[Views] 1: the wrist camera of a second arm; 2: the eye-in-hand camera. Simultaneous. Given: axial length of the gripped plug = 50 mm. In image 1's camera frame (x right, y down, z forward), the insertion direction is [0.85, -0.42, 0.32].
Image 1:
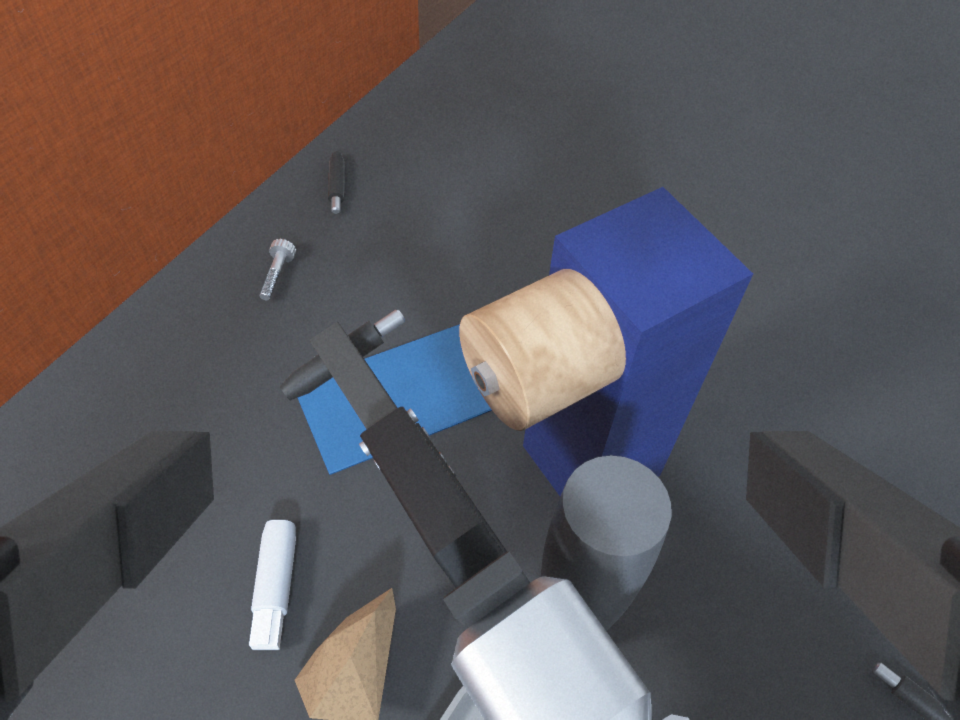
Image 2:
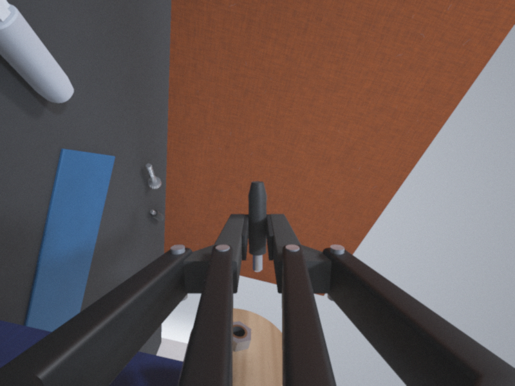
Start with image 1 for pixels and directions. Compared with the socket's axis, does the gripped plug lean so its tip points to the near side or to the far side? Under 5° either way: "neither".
near side
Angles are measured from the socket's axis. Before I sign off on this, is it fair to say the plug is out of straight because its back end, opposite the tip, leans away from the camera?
Yes
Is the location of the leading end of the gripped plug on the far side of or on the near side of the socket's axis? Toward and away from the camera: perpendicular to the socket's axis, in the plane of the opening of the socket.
far side
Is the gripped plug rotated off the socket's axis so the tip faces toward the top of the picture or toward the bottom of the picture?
up
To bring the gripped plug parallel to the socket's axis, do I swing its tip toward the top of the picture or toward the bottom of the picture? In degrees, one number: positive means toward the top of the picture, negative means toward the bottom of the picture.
-8
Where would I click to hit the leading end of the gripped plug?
[401, 314]
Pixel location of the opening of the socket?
[480, 381]
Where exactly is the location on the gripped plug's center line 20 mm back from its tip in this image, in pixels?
[355, 345]
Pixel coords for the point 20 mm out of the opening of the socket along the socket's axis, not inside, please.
[430, 406]
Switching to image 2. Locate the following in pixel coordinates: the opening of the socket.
[238, 331]
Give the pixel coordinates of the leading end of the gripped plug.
[257, 270]
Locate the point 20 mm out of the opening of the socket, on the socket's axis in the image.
[250, 289]
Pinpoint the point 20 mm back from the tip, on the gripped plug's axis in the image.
[257, 236]
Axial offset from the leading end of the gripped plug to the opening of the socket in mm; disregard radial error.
11.0 mm
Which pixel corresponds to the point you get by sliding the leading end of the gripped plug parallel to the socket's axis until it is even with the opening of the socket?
[252, 287]
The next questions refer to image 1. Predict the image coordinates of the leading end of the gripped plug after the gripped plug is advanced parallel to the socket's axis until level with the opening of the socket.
[428, 302]
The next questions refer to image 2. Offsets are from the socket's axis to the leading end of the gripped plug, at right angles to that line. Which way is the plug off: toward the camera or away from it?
Away from the camera, 36.3 mm.
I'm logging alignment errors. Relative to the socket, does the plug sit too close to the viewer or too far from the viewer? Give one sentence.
It sits too far from the viewer.
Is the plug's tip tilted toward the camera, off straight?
No.
